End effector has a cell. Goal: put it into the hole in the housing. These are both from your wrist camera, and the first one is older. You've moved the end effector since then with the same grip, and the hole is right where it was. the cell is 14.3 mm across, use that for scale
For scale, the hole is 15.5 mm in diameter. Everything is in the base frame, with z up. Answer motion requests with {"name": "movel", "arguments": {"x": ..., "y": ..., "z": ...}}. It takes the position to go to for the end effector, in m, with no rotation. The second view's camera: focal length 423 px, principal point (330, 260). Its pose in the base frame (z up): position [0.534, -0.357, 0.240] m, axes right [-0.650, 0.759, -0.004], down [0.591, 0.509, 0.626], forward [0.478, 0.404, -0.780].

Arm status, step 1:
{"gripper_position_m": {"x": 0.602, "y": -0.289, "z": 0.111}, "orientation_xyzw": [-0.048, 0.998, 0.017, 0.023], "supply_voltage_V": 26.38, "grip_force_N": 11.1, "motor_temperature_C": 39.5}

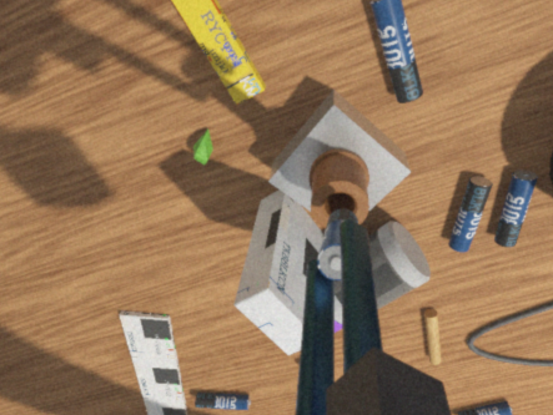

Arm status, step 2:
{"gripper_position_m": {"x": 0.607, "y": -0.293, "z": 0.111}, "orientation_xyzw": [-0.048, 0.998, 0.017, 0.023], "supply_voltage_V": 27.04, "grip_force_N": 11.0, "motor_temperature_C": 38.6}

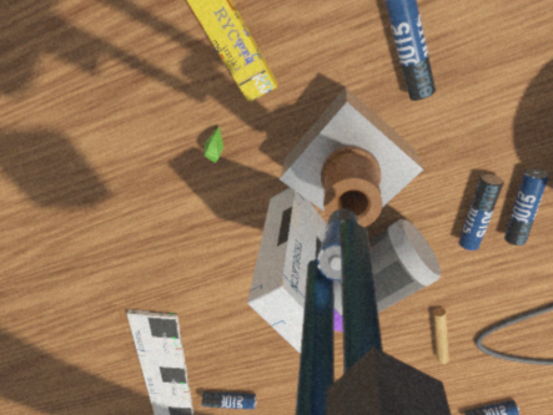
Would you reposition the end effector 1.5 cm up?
{"name": "movel", "arguments": {"x": 0.607, "y": -0.293, "z": 0.126}}
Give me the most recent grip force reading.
11.0 N
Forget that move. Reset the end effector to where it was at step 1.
{"name": "movel", "arguments": {"x": 0.602, "y": -0.289, "z": 0.111}}
